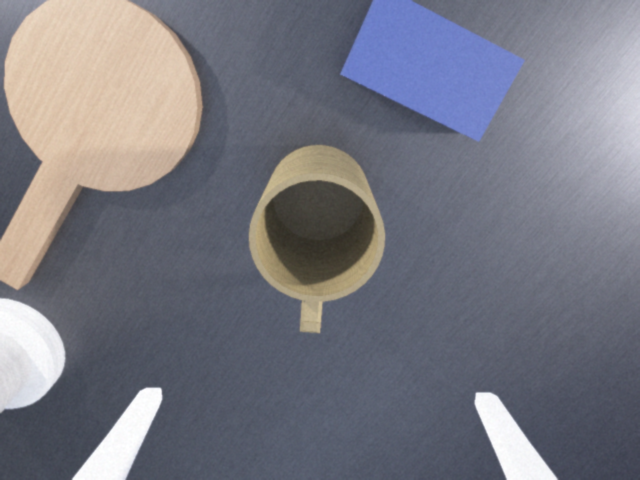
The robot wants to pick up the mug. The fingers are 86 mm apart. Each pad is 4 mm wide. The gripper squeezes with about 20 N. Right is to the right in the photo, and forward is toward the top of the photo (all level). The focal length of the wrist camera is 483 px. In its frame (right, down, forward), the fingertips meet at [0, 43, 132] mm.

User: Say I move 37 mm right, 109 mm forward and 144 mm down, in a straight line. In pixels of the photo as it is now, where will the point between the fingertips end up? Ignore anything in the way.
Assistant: [398, 13]

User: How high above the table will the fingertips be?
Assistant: 83 mm

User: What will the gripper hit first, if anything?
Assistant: Nothing
